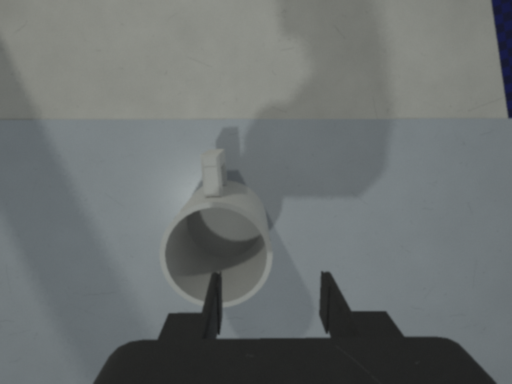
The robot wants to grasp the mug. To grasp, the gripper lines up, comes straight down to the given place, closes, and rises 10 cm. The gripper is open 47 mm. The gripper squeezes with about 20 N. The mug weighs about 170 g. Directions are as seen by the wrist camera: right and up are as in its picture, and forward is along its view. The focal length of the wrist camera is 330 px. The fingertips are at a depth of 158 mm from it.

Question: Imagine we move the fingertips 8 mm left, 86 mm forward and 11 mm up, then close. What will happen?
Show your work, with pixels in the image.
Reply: Open fingertips: (223, 243) and (286, 242)
Their height above the table: 42 mm
Way in: clear.
The fingers overlap it by 36 mm from their tips.
Width at the pads: 7 mm
Once gripped, the pads press on it head-on.
Weight: about 170 g
Center of mass: (221, 225), 35 mm horizontally from the middle of where it's gripped
The pads can hold that.
Answer: It's held firmly, and lifts cleanly.
